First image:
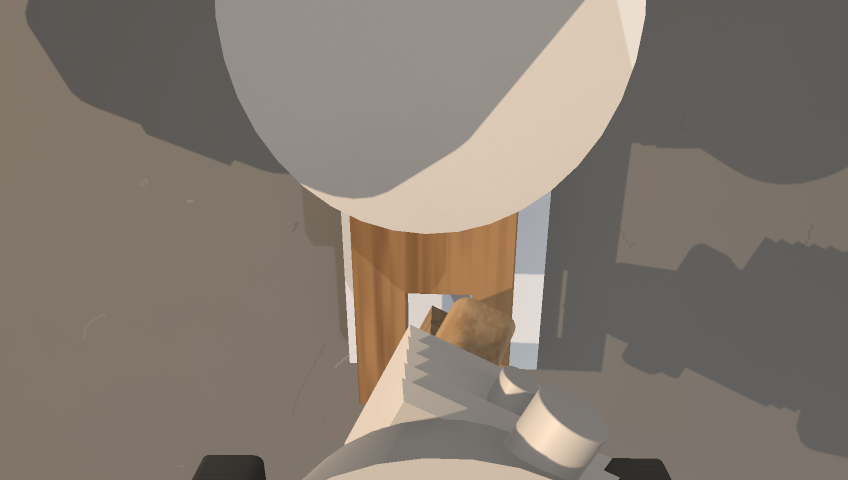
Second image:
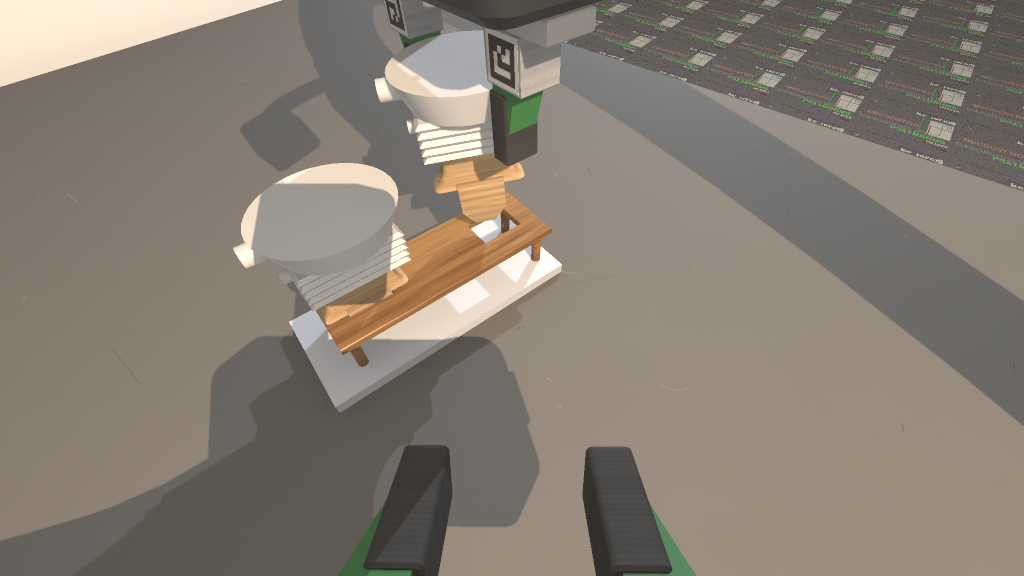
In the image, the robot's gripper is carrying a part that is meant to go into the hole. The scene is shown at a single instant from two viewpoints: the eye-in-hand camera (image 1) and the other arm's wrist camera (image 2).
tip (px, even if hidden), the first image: (441, 335)
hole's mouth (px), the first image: (439, 335)
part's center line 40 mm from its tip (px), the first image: (437, 448)
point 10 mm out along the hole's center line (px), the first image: (437, 357)
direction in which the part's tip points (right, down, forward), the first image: [0.04, -0.31, 0.95]
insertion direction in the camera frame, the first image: [0.07, -0.36, 0.93]
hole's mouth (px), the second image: (493, 224)
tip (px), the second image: (484, 216)
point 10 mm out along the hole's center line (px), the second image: (493, 209)
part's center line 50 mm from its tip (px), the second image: (470, 125)
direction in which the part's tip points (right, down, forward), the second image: [0.07, 0.61, 0.79]
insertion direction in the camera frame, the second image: [0.01, 0.62, 0.79]
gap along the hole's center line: 7.7 mm
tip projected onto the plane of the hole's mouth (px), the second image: (485, 227)
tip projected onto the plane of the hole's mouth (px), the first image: (442, 318)
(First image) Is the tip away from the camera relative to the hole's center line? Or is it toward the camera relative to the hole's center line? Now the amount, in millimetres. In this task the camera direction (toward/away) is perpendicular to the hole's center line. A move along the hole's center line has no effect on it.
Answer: toward, 4.7 mm
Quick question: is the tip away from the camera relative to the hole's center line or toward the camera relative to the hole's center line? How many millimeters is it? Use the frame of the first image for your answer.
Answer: toward, 4.7 mm
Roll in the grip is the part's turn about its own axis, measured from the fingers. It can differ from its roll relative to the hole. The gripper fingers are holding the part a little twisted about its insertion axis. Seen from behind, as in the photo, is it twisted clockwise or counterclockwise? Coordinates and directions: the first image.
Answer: Clockwise
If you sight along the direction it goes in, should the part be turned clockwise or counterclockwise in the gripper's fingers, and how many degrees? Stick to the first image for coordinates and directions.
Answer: Counterclockwise, 27 degrees
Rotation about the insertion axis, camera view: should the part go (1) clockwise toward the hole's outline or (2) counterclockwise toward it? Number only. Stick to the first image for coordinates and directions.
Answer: 2
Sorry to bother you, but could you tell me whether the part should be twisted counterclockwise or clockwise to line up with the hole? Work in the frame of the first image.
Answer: Counterclockwise
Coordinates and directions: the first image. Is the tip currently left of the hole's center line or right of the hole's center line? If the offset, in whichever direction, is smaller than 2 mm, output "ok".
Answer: ok
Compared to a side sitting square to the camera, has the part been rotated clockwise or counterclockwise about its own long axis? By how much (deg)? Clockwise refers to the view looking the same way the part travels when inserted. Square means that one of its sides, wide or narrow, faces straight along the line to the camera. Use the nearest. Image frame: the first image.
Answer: clockwise, 26 degrees
